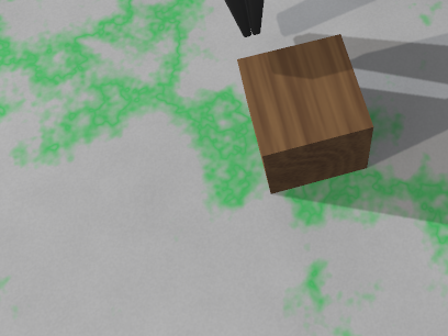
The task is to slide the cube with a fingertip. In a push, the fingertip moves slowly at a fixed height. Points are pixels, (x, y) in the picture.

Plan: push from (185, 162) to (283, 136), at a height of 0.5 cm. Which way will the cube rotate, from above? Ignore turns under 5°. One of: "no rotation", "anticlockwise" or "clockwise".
no rotation
